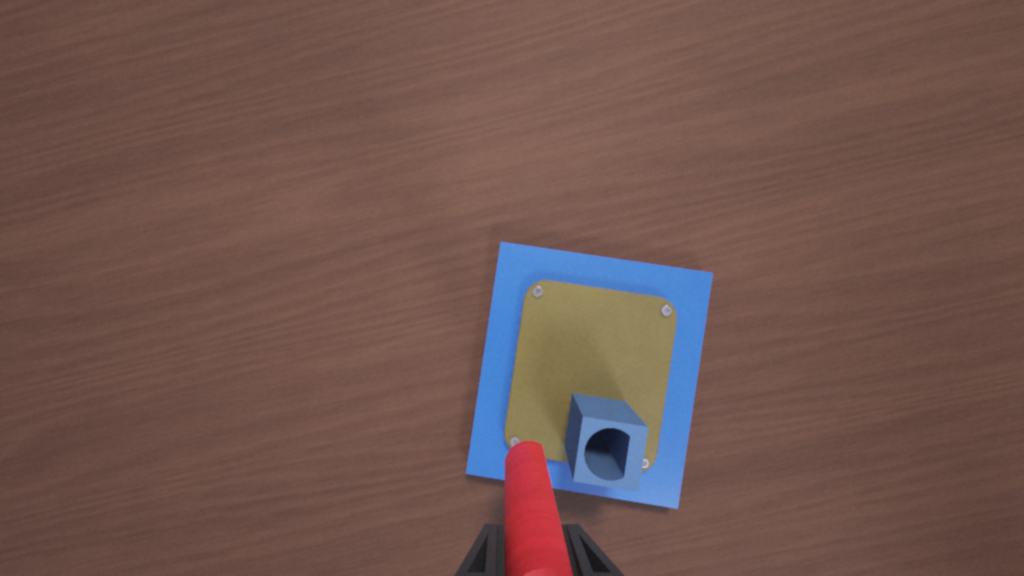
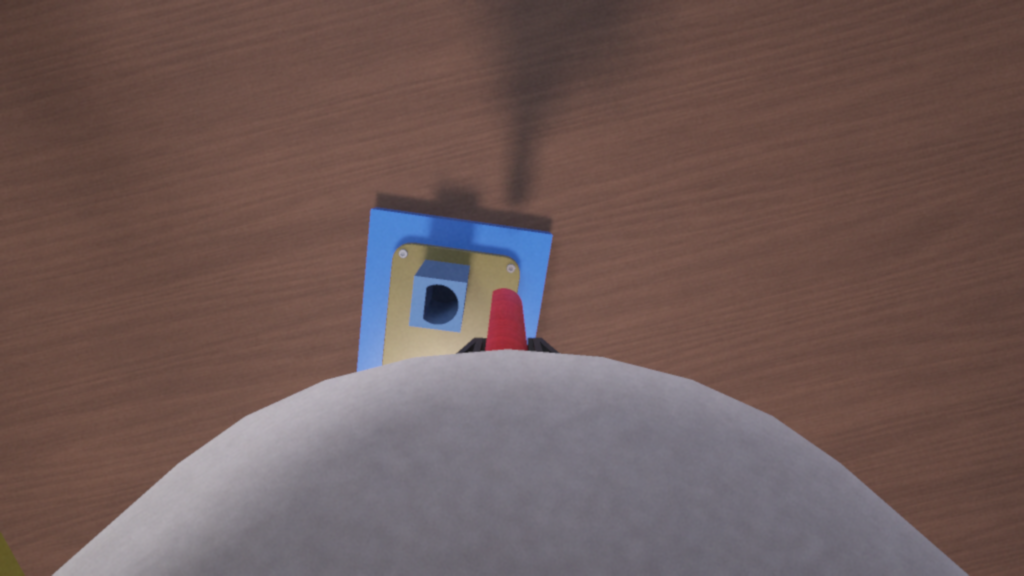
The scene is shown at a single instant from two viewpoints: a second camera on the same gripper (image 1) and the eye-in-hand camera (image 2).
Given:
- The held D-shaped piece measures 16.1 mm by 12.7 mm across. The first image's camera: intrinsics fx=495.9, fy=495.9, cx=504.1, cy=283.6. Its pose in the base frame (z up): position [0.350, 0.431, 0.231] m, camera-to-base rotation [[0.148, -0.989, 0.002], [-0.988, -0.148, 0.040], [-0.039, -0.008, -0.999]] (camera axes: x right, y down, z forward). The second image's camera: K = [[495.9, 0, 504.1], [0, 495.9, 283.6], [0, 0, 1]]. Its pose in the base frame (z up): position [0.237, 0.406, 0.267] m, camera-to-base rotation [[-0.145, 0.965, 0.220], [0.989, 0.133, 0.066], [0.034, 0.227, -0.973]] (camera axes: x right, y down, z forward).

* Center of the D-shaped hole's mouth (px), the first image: (610, 454)
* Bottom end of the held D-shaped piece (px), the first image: (528, 464)
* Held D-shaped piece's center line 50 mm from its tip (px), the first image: (538, 542)
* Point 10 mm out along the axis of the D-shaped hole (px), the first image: (616, 464)
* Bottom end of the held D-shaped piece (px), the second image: (503, 306)
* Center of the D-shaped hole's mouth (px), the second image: (437, 304)
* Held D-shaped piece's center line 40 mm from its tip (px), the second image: (502, 337)
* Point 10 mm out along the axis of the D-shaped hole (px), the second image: (435, 311)
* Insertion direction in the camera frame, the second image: [-0.03, -0.23, 0.97]
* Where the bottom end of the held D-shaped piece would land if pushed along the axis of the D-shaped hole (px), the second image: (503, 301)
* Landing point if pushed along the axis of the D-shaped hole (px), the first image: (528, 456)
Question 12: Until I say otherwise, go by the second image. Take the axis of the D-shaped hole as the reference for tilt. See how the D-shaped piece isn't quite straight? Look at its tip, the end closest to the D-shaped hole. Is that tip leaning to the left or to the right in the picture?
Right
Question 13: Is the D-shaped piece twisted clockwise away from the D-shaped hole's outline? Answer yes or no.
No
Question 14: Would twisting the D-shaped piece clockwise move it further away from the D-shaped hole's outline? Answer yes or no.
No
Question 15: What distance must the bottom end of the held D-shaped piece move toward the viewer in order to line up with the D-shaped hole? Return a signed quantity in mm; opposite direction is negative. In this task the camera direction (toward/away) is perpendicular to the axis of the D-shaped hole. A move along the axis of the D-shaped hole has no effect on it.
-5.1
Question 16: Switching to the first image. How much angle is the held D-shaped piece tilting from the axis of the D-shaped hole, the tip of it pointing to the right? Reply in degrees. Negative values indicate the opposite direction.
-2
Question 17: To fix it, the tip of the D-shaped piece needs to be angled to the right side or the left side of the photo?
It needs to be angled to the right side.
